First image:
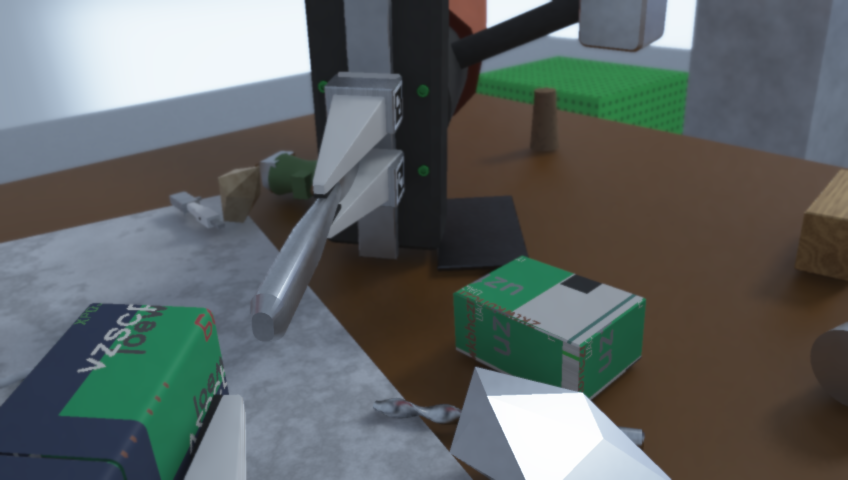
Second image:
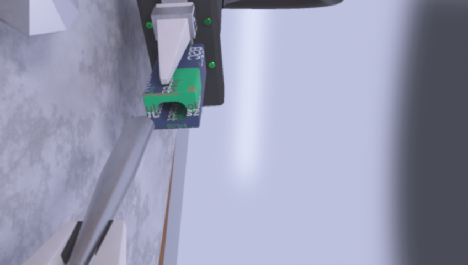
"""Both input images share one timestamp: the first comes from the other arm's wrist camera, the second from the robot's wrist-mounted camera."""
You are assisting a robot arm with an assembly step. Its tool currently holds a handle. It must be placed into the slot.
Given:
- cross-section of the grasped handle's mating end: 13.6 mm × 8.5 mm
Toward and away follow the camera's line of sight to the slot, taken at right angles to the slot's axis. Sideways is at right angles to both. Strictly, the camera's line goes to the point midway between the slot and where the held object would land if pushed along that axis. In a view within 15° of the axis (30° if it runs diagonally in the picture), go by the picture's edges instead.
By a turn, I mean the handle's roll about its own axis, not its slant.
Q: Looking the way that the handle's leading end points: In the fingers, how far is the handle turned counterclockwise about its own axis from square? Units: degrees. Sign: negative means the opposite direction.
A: 2.8

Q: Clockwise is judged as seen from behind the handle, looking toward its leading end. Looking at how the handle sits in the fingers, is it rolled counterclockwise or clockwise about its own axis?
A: Counterclockwise

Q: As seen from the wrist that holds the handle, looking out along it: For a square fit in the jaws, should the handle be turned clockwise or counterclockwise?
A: Clockwise

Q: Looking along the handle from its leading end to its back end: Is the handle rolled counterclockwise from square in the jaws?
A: No
